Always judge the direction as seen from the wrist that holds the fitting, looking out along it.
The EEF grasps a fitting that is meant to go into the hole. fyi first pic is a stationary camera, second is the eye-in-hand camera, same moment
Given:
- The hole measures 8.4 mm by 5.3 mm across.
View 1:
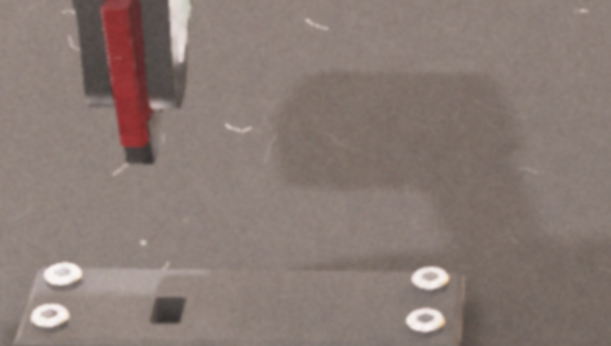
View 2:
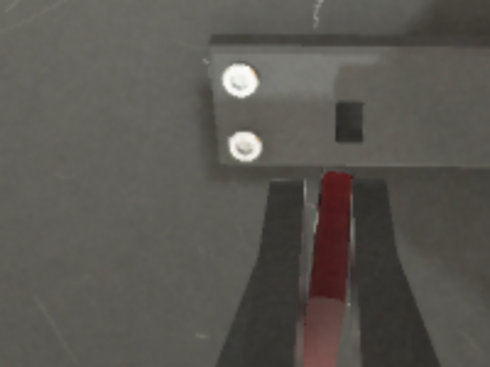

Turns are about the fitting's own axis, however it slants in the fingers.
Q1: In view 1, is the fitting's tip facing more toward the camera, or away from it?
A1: away
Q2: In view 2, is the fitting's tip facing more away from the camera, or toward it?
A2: away
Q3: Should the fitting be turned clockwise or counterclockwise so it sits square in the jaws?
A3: counterclockwise
